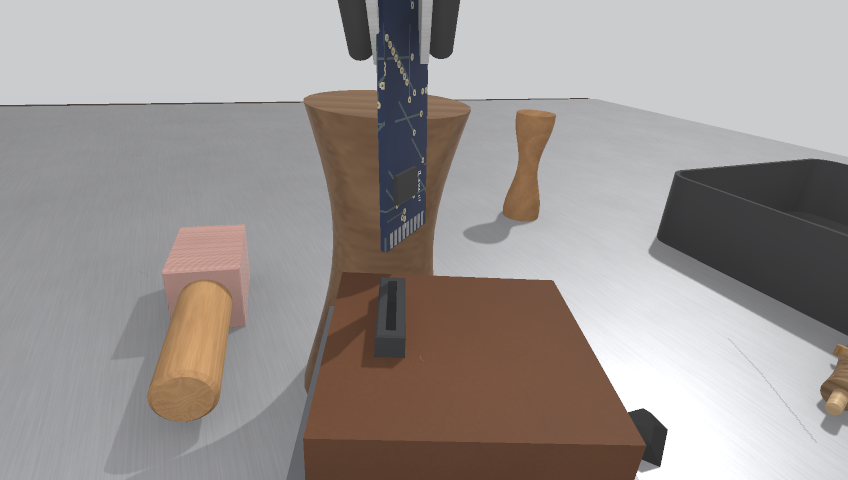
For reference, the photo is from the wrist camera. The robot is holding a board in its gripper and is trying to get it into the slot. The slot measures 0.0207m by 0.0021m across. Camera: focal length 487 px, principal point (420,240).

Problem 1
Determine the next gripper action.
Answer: Swing the board's top 3 degrees to the right and 2 degrees toward the viewer, pivoting on its bottom. Twist it 27 degrees anticlockwise, as seen from its top. Move the board 2 mm to the left and 9 mm toward the viewer. Then guide it straight in.

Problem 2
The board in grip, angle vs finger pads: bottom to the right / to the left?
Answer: left

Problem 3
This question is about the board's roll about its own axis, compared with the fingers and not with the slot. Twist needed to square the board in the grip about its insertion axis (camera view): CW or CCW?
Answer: CCW

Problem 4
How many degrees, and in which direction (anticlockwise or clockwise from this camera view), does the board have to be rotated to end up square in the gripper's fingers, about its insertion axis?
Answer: 27°, anticlockwise

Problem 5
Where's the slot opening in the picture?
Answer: (391,303)

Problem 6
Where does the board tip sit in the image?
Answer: (404,236)

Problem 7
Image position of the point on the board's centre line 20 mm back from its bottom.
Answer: (404,152)

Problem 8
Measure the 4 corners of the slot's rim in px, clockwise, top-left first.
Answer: (388,280), (396,281), (395,330), (385,330)

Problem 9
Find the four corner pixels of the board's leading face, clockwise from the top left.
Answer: (380,251), (419,222), (425,223), (387,253)

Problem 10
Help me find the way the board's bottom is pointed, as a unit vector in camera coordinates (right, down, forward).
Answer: [-0.01, 0.92, 0.39]

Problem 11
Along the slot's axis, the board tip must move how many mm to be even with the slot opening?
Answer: 12 mm

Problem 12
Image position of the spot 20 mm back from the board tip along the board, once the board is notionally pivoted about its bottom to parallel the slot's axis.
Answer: (409,153)

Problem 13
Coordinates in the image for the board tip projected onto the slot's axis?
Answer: (393,254)
